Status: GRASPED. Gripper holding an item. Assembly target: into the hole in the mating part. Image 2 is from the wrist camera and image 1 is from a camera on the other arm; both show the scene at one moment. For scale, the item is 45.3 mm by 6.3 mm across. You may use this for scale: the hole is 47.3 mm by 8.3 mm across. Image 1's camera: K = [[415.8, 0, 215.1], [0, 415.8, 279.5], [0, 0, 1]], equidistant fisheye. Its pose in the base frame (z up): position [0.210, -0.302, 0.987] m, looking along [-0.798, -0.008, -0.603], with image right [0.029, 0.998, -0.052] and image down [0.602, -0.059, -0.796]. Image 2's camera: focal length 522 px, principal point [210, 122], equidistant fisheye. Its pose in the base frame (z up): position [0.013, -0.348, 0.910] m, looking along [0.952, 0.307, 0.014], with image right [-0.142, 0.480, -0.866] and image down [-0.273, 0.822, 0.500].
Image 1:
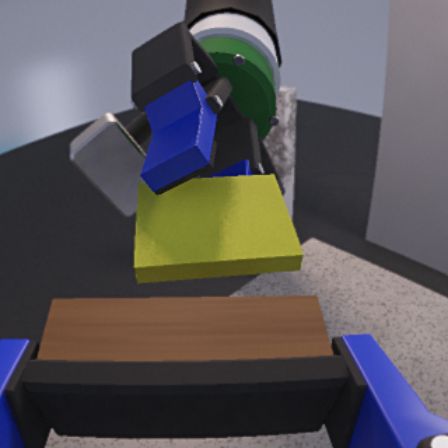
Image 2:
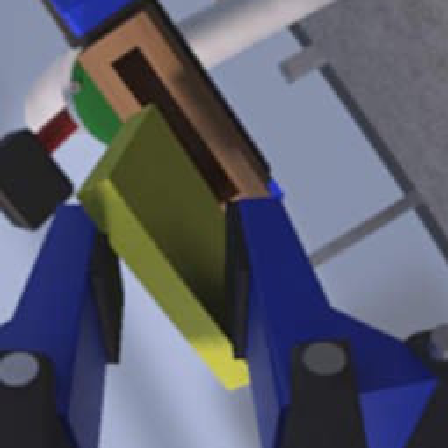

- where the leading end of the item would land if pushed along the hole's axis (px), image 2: [197, 159]
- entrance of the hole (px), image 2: [177, 131]
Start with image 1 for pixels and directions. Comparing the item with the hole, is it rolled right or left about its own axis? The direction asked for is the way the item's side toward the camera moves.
left
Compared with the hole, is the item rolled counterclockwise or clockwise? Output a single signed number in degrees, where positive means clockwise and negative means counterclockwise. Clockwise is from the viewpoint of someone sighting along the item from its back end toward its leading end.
1.9
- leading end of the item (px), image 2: [196, 193]
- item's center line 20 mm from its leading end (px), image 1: [212, 221]
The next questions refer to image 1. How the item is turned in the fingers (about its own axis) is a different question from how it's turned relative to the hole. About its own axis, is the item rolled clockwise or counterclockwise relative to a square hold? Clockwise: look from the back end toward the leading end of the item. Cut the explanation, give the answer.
counterclockwise
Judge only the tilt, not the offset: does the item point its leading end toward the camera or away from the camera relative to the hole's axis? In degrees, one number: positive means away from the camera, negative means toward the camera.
3.1
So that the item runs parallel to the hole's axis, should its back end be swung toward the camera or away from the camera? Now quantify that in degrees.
3.1° away
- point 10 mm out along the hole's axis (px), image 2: [175, 146]
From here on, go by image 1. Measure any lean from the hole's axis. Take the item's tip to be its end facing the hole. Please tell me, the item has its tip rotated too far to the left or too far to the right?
Too far to the right.
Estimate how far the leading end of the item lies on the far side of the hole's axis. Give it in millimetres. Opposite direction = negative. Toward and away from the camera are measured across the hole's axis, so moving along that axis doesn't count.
0
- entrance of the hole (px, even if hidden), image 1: [185, 326]
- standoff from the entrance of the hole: 19 mm
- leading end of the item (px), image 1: [220, 269]
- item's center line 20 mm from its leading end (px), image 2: [187, 239]
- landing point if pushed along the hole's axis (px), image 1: [224, 325]
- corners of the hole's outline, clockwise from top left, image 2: [109, 63], [137, 45], [241, 193], [214, 208]
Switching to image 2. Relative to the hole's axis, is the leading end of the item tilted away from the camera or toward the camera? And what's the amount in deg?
0.8° away
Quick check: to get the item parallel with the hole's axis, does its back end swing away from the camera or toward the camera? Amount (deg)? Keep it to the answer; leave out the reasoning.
0.8° away
